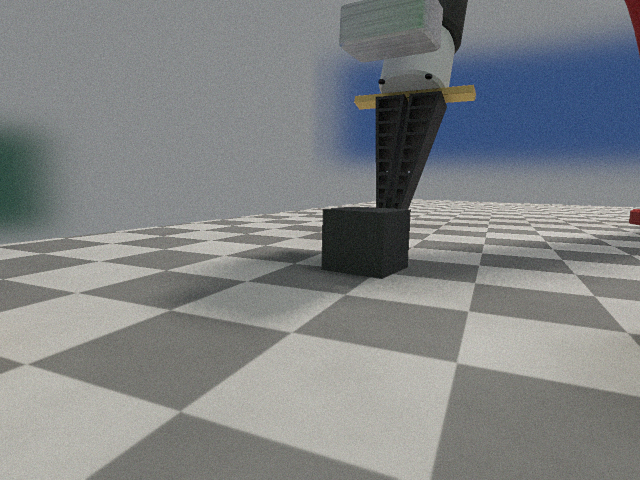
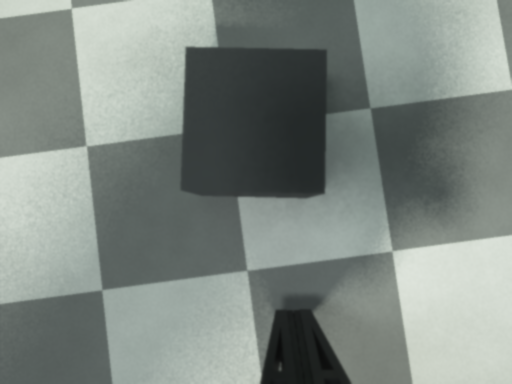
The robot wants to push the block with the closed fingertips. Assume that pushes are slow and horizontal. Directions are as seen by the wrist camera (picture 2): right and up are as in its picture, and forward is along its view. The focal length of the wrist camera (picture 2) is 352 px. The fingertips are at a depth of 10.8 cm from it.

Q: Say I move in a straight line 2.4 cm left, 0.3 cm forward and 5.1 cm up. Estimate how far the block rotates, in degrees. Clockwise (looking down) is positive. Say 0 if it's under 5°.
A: 24

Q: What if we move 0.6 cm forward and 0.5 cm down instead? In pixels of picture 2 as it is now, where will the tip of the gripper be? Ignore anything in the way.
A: [290, 333]
